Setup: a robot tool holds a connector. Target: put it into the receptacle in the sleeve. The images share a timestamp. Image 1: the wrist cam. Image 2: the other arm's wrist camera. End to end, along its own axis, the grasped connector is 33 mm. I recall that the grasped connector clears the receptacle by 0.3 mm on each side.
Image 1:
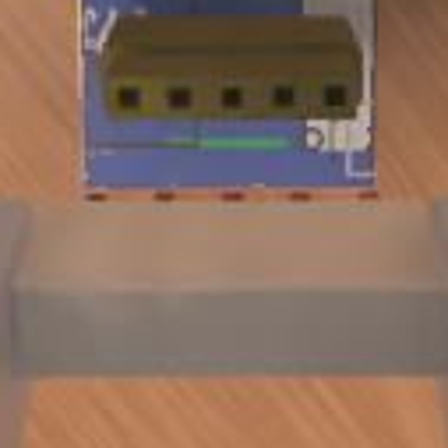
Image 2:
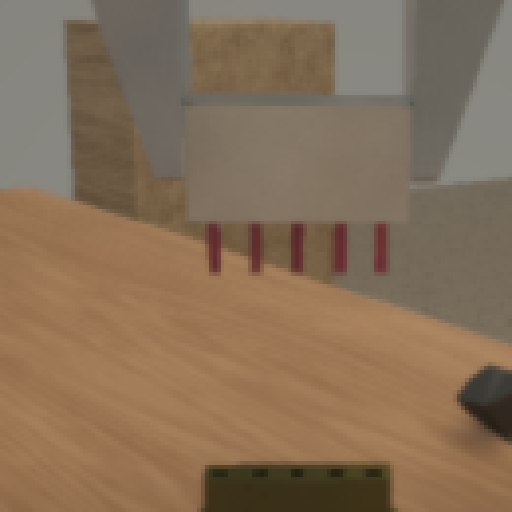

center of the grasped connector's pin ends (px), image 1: [232, 202]
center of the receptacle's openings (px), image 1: [231, 98]
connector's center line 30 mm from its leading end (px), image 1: [233, 316]
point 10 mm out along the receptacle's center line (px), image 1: [231, 116]
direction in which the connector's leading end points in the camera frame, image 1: [0.02, -0.12, 0.99]
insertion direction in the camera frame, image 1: [0.02, -0.12, 0.99]
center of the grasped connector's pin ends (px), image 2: [297, 271]
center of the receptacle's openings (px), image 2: [297, 471]
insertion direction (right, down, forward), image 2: [-0.02, 0.90, 0.44]
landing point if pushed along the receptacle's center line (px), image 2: [297, 471]
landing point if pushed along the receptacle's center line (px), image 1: [231, 98]
